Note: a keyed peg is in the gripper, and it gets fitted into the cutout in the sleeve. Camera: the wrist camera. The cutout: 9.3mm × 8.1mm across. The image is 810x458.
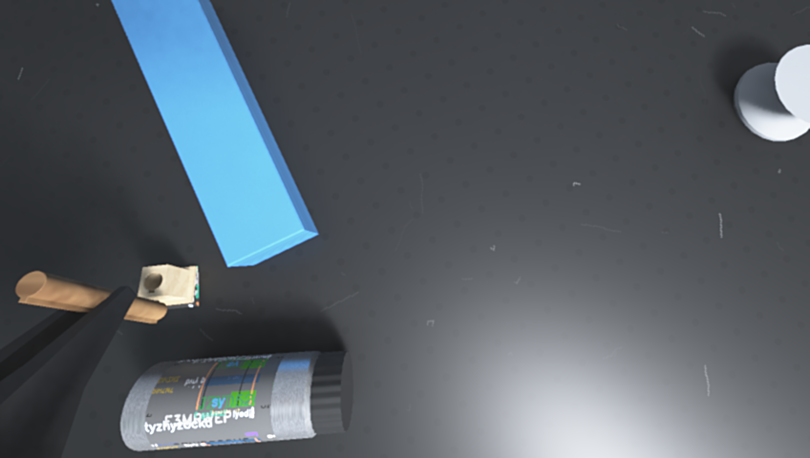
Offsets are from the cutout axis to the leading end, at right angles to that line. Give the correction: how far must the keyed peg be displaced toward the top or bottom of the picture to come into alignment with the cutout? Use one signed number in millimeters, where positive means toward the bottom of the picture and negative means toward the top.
-12.2 mm
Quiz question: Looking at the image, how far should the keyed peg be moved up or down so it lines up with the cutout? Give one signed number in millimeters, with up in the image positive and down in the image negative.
+12.2 mm
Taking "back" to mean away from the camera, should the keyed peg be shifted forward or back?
back
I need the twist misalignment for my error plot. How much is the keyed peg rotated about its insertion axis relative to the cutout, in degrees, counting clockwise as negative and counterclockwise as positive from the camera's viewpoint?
-5°
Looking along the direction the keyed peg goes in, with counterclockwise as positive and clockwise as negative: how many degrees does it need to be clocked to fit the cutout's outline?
5°
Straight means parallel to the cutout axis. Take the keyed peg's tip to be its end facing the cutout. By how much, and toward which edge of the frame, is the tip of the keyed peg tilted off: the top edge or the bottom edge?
6° toward the bottom edge
